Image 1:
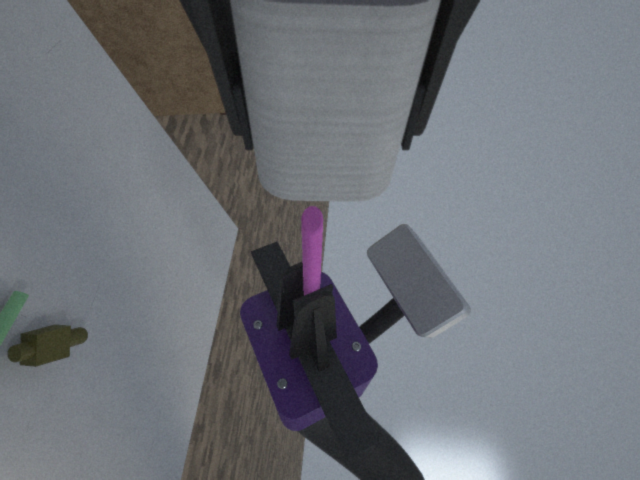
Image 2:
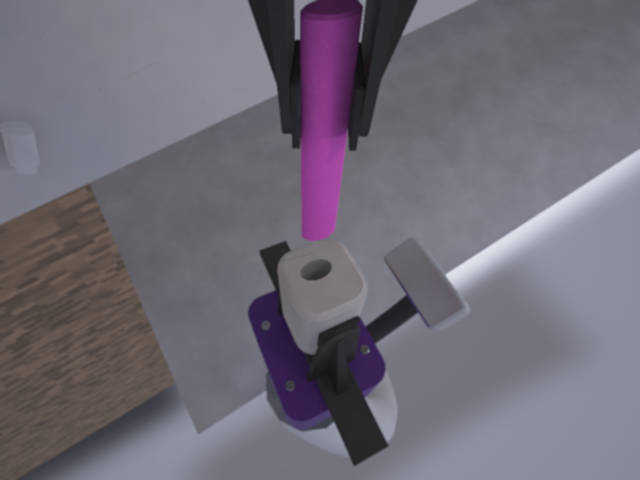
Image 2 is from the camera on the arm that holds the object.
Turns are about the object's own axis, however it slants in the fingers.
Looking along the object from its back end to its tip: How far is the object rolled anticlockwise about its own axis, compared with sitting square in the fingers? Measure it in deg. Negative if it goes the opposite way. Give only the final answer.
27
